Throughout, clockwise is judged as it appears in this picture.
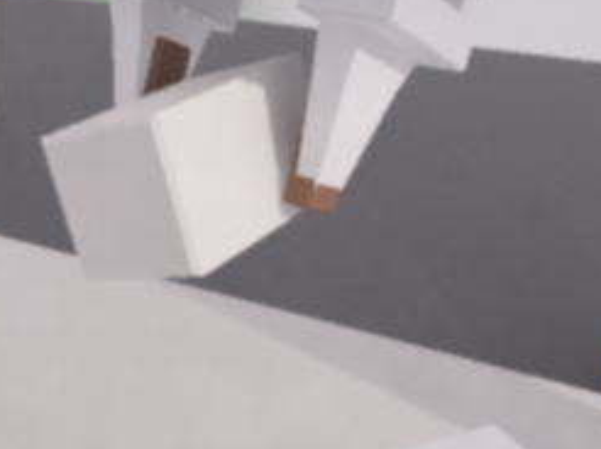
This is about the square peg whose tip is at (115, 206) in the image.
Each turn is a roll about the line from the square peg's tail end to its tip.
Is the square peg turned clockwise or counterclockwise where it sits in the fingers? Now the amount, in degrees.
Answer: 20° counterclockwise
